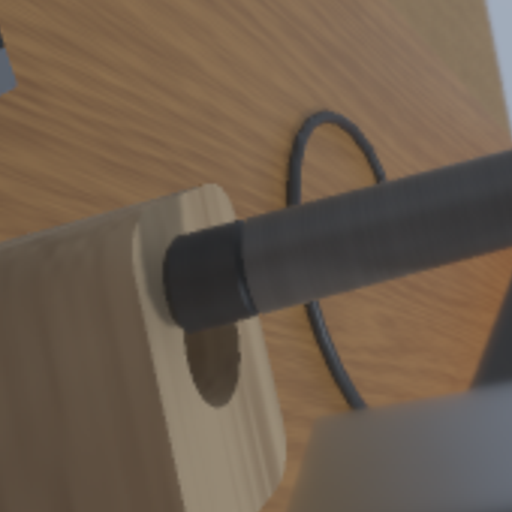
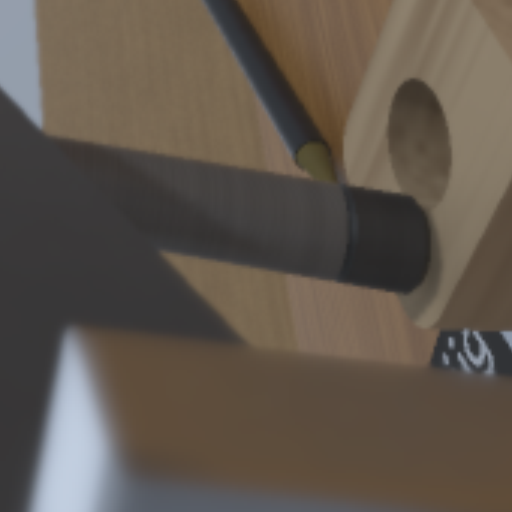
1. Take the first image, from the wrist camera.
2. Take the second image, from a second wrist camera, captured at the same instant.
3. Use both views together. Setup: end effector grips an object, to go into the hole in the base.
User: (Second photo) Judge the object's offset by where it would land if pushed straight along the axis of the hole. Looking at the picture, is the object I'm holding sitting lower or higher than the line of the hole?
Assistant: lower
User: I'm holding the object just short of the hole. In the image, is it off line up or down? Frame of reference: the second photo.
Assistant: down
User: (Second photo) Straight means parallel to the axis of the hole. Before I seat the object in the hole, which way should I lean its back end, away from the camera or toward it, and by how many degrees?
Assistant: Toward the camera, by 4 degrees.
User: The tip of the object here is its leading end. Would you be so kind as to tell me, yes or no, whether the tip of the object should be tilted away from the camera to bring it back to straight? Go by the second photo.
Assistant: Yes
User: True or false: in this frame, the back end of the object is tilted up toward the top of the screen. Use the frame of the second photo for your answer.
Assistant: True
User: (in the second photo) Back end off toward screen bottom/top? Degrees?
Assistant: Toward screen top, 8°
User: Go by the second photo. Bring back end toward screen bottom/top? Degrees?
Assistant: Toward screen bottom, 8°
